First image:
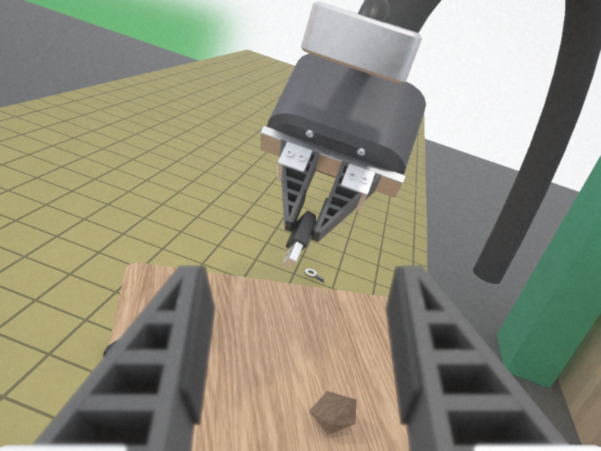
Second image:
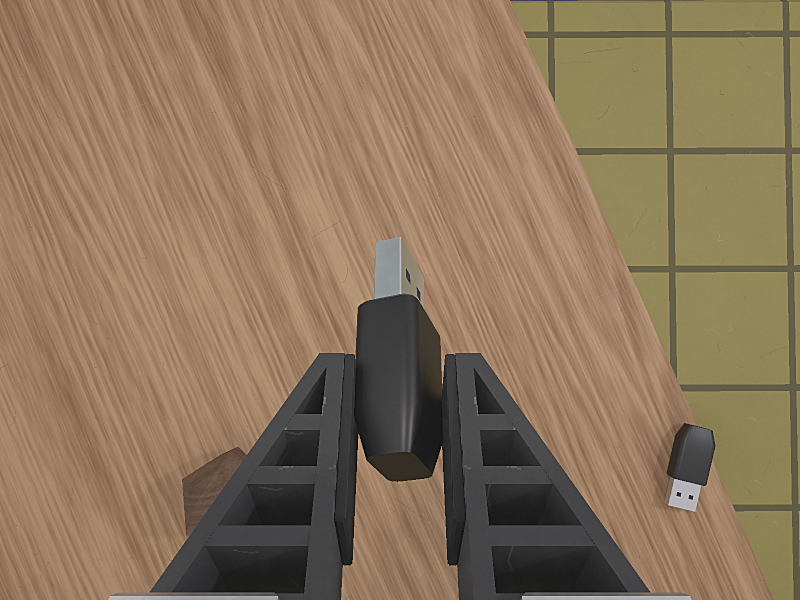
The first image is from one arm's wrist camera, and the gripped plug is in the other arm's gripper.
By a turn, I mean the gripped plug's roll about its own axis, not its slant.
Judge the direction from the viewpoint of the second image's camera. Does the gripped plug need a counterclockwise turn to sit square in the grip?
No
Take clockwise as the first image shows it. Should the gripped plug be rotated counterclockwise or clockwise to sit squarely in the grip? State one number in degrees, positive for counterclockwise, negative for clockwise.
+19
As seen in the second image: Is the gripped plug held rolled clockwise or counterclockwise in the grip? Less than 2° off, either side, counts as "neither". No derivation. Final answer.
Counterclockwise
